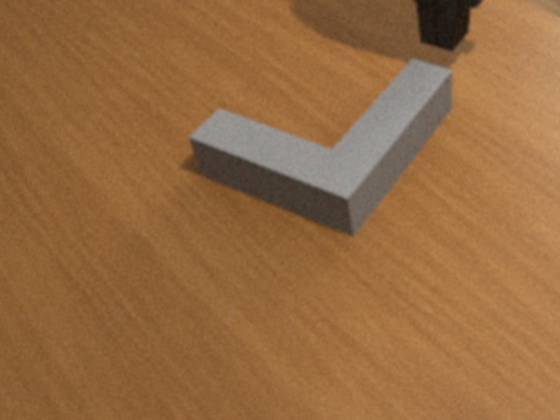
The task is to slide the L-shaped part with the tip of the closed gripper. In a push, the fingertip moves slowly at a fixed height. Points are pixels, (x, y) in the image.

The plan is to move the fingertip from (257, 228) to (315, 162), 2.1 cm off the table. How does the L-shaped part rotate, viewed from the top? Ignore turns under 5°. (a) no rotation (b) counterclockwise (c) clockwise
a
